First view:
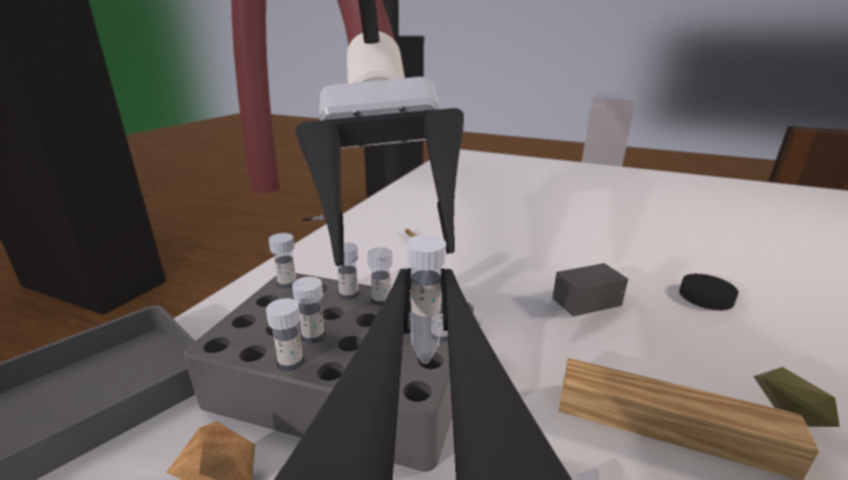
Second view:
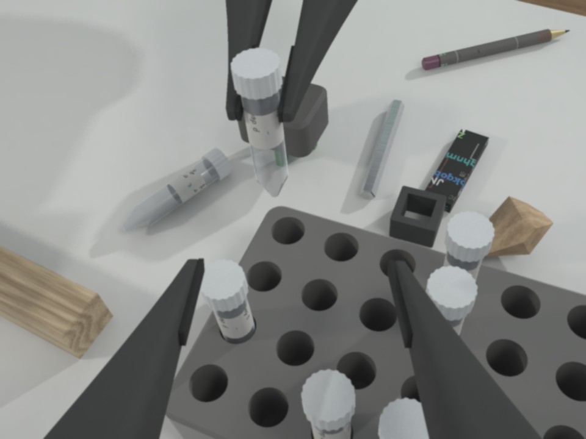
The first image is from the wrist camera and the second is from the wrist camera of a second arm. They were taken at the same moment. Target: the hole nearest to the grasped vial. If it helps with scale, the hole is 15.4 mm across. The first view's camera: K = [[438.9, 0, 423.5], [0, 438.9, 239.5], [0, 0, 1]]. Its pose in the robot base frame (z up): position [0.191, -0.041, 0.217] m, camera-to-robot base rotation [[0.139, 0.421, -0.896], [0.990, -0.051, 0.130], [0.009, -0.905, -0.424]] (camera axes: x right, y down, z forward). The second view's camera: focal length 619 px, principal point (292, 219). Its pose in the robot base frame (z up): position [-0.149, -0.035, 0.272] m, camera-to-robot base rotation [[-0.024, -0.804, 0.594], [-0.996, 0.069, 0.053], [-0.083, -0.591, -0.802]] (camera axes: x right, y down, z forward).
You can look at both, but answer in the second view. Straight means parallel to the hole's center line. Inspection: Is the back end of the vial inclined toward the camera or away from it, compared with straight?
The back end is inclined 2° away from the camera.

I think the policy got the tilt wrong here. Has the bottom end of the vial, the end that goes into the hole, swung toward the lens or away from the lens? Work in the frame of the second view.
toward

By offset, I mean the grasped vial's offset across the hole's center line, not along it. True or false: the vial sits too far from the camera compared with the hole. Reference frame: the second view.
True
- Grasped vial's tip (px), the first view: (425, 361)
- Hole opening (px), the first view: (417, 391)
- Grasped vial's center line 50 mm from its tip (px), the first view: (426, 278)
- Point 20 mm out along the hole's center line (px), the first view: (417, 361)
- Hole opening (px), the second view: (288, 230)
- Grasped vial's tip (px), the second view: (274, 194)
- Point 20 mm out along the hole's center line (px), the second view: (283, 203)
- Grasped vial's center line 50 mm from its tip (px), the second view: (261, 104)
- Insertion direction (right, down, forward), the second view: [0.08, 0.59, 0.80]
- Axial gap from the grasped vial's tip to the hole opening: 22.5 mm
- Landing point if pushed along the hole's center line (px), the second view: (280, 224)
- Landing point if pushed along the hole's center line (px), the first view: (424, 395)

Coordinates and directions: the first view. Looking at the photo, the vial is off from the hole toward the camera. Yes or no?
Yes

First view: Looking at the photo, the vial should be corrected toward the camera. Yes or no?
No
